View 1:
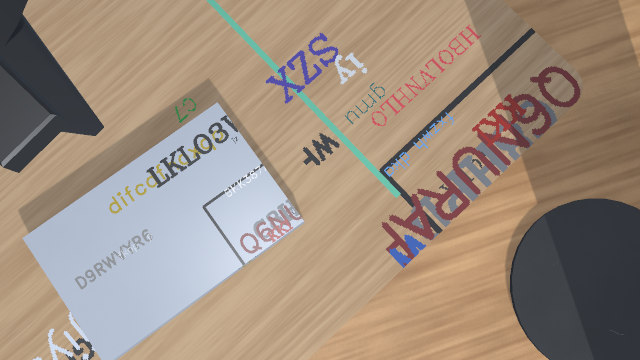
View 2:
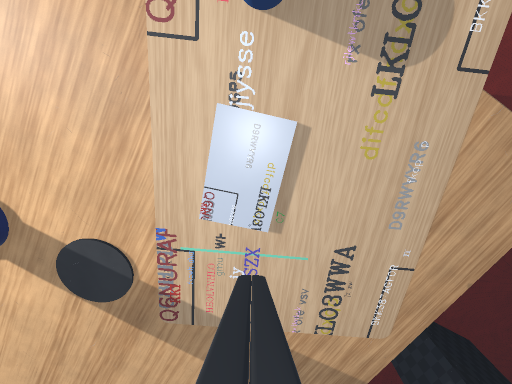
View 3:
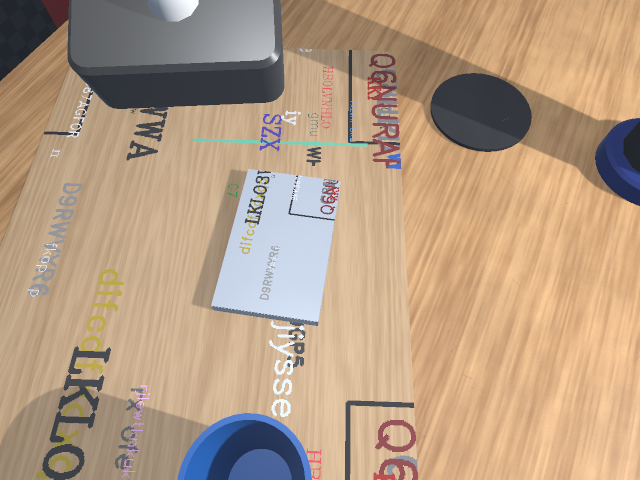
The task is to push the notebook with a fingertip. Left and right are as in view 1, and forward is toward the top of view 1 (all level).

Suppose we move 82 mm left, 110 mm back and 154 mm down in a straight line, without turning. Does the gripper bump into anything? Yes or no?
Yes
